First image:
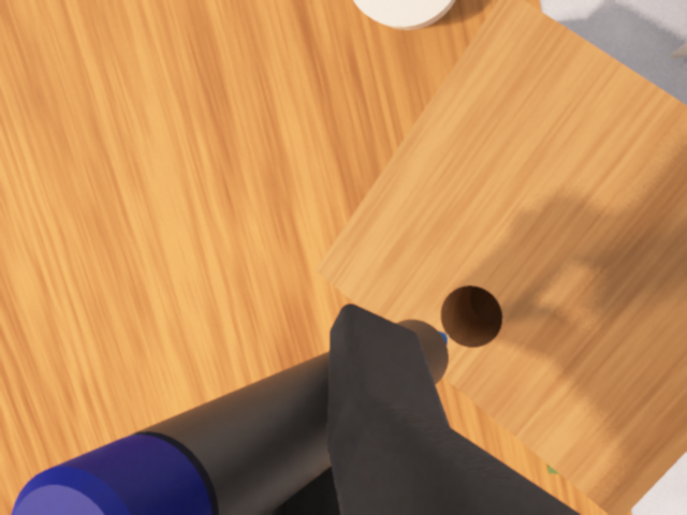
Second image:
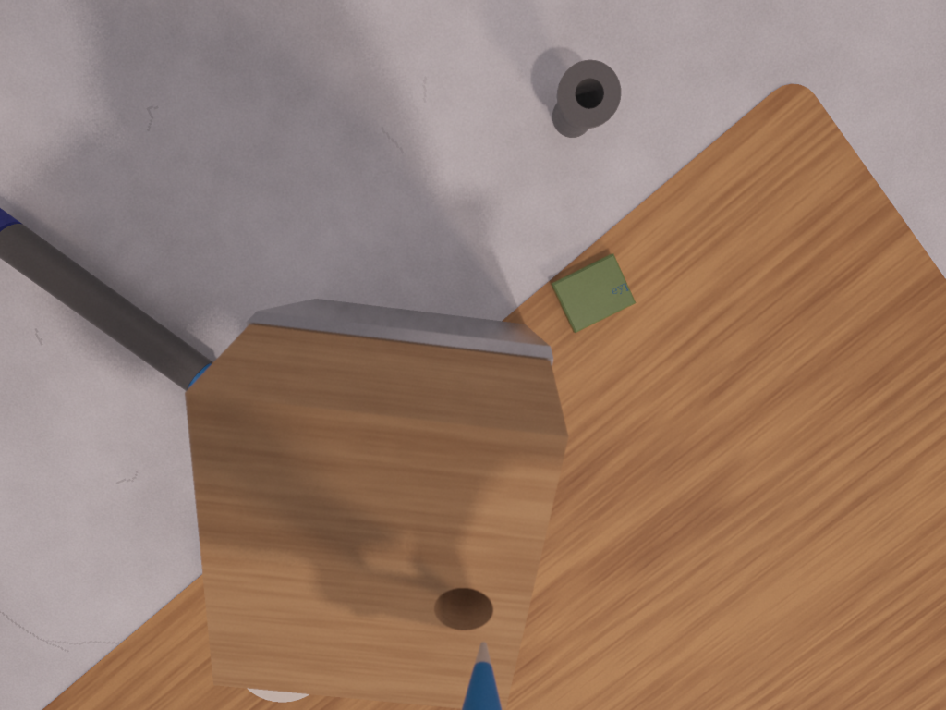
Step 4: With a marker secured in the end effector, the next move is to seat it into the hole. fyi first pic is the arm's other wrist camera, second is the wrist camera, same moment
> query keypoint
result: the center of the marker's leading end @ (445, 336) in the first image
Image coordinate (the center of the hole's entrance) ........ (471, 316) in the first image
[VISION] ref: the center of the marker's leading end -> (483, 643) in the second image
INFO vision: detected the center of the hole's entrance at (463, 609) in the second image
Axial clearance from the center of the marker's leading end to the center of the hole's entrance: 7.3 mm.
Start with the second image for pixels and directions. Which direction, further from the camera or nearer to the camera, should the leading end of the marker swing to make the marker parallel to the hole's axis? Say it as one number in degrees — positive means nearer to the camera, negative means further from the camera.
-1

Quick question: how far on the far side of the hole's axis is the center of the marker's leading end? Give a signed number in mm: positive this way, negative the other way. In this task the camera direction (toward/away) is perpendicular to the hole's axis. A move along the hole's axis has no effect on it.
1.5

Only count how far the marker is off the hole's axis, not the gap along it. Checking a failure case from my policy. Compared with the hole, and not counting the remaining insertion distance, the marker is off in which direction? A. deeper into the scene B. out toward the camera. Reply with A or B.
A

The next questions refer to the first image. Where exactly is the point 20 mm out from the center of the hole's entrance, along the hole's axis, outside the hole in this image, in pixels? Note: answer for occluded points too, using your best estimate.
(446, 333)

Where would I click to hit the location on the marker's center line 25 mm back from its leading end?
(407, 358)

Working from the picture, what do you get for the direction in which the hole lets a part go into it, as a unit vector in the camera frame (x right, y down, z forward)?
[0.38, -0.08, 0.92]

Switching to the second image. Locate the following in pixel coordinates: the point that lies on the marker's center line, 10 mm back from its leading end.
(482, 689)

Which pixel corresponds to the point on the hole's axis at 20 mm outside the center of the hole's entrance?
(460, 696)

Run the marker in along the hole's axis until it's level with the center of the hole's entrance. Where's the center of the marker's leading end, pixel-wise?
(483, 614)

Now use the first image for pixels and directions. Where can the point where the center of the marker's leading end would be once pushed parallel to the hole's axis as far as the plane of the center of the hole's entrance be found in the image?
(454, 330)

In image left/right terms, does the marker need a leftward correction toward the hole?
No

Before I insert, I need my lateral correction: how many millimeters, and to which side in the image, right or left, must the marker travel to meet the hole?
3.5 mm, right

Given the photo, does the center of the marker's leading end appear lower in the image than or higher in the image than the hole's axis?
lower

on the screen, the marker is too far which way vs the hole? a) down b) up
a
